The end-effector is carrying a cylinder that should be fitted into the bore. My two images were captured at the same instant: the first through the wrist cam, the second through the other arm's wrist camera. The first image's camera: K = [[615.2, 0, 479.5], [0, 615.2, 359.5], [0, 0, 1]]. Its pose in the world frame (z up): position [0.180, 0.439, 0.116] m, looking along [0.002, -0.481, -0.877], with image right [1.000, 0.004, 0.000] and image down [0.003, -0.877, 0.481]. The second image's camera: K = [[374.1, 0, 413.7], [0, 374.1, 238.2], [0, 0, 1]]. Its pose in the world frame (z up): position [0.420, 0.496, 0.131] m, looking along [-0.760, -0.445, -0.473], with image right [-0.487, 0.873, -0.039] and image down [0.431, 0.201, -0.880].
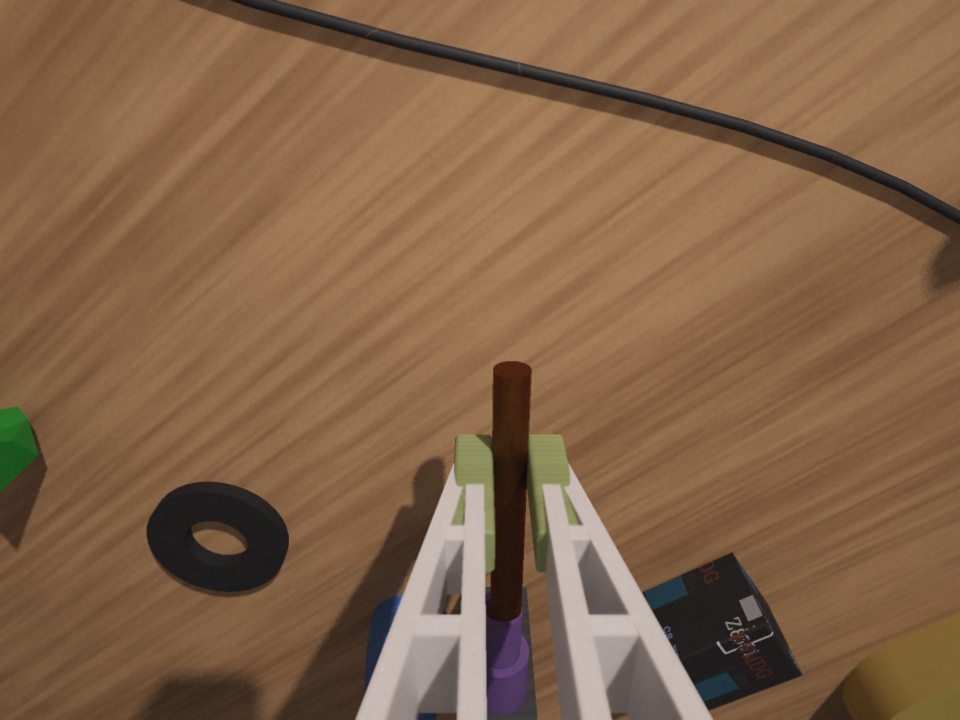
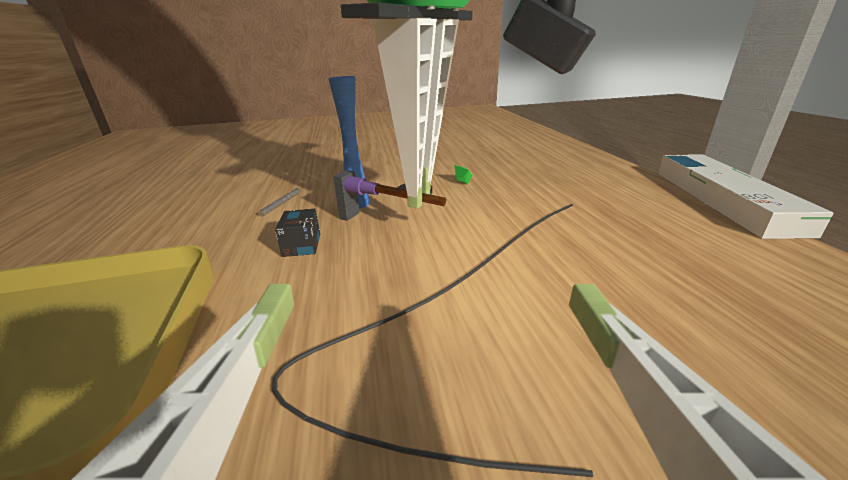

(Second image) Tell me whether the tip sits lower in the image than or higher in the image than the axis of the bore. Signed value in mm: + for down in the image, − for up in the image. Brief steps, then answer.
Tip at x=378, y=188, bore at x=377, y=189
Gap along the axis ≈ 1.8 mm
Pushed straight in, it lands at x=376, y=187
Its miss has a component of 1.0 px up in the image
Scale that way ≈ 1.23 px/mm
Offset = 1.0 / 1.23 = 0.8 mm
Answer: -0.8
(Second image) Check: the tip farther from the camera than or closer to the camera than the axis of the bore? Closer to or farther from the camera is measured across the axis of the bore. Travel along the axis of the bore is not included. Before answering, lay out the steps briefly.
The second image: tip at x=378, y=188, bore at x=377, y=189
The first image: tip at x=506, y=608, bore at x=500, y=608
Let g be the gap along the axis, d the offset away from the second image's camera, and s the offset downward in the second image
s ≈ -0.8 mm
In the second image it looks 0.6 mm out along the axis: 0.83 g + 0.55 d = 0.6
In the first image it looks 1.2 mm across the axis (right is positive): -0.93 d + 0.37 s = 1.2
Solving: g = 1.8 mm, d = -1.6 mm
Answer: closer
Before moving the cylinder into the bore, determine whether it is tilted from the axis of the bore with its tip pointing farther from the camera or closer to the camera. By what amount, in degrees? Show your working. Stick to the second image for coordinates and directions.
If it were straight, the cylinder would be seen about 57° from end-on
It's seen about 58° from end-on
Its tail end leans 58 - 57 = 1° farther from the camera, so its tip points closer to the camera
Answer: closer, 1°
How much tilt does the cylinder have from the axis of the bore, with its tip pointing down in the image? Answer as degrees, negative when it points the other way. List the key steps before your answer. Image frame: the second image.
Tip at x=378, y=188
50 mm back along its center line: x=433, y=199
If it were straight, that would be at x=433, y=197
The difference has a component of 2.0 px down in the image
At about 1.34 px/mm, that's 2.0 / 1.34 = 1.5 mm
Its tail end leans asin(1.5 / 50) = 2° that way, so its tip points up in the image
Answer: -2
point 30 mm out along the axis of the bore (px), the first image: x=503, y=505
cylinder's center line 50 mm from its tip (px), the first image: x=511, y=413
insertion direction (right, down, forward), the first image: [0.00, 0.88, 0.48]
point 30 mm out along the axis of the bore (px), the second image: x=409, y=194
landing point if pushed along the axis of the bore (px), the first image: x=505, y=613
